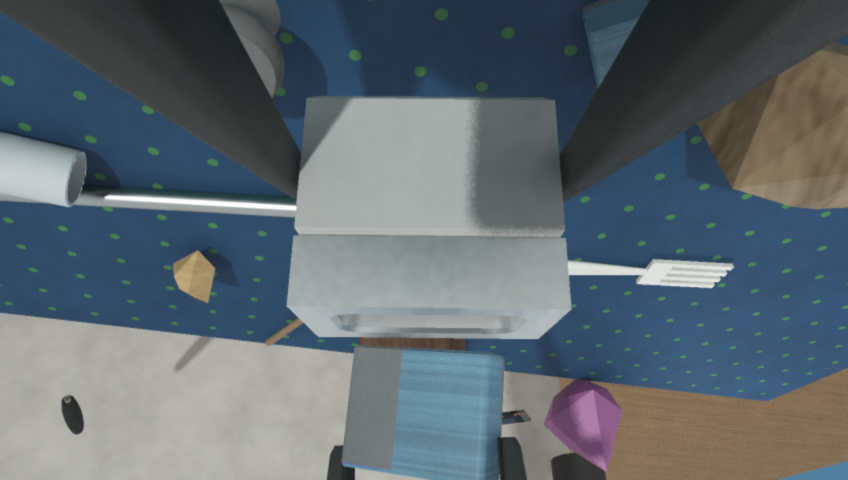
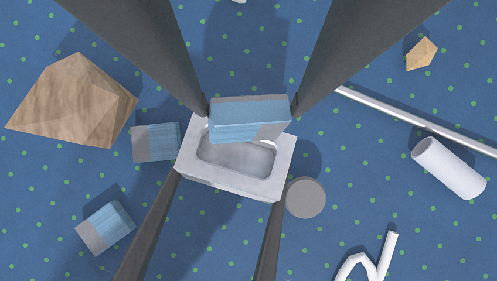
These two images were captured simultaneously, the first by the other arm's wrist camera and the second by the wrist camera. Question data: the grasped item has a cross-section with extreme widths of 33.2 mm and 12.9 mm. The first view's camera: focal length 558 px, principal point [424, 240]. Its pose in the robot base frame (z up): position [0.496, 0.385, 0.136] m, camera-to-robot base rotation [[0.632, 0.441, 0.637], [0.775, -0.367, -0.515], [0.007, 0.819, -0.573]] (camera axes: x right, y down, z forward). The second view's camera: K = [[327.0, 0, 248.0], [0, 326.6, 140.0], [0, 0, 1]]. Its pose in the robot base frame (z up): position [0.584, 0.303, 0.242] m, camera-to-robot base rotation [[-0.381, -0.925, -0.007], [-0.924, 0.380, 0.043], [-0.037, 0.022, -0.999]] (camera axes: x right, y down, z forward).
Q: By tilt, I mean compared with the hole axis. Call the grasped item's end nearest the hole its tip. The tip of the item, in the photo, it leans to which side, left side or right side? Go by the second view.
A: left
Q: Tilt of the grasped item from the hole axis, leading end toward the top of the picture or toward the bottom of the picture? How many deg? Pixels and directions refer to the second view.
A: 3° down
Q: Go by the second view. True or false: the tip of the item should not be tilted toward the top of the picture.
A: False
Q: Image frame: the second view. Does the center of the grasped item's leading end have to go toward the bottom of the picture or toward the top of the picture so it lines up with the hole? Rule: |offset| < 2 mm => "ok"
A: down
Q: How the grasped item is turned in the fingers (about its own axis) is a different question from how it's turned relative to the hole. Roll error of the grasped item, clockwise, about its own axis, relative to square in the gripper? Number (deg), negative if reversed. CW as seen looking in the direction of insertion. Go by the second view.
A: -7
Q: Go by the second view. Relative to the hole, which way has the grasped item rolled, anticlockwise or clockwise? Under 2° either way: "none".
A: anticlockwise
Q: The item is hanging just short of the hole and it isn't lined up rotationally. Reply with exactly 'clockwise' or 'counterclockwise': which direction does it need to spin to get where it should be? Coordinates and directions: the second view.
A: clockwise
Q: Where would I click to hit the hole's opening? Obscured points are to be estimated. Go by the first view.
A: [428, 324]
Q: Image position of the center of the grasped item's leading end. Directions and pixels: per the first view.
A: [428, 350]
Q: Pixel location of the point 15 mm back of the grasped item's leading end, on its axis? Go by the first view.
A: [423, 418]
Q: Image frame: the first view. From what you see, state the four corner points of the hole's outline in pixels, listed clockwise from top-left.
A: [333, 315], [524, 317], [511, 333], [345, 331]
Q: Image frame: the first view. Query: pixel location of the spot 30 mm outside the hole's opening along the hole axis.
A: [427, 476]
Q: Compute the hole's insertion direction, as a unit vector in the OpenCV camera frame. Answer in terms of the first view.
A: [0.01, -0.94, 0.34]
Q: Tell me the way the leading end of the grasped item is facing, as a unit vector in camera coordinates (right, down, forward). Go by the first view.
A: [0.08, -0.96, 0.26]
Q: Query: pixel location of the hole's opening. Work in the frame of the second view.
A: [236, 151]
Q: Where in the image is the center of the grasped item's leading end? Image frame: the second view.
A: [243, 129]
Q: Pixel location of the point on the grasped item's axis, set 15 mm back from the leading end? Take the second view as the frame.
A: [247, 118]
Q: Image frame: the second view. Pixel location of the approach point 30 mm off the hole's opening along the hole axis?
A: [238, 137]
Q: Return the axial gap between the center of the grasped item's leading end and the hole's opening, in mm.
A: 3.9
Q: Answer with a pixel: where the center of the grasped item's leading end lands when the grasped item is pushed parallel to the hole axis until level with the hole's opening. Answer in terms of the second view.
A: [242, 131]
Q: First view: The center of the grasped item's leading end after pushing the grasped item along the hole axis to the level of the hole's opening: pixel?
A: [428, 333]
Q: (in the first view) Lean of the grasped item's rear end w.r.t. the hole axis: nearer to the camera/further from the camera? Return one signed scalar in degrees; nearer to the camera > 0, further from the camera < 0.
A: -5
